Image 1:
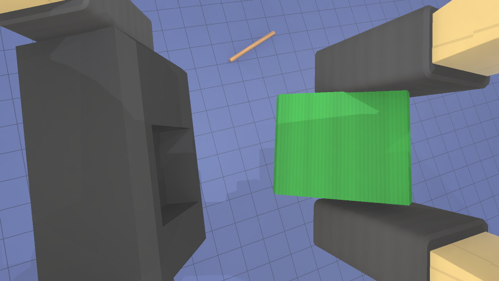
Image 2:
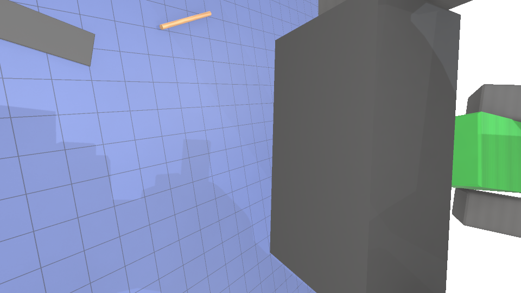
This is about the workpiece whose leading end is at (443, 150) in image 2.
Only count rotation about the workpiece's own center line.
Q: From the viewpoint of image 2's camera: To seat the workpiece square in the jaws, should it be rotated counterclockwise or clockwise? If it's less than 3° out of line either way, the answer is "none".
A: clockwise

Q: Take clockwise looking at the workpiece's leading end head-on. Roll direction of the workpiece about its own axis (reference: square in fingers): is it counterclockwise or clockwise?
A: counterclockwise

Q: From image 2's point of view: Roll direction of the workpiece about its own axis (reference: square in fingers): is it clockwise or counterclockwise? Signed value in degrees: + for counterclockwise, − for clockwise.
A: 8

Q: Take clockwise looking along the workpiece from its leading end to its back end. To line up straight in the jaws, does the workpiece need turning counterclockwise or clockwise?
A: clockwise
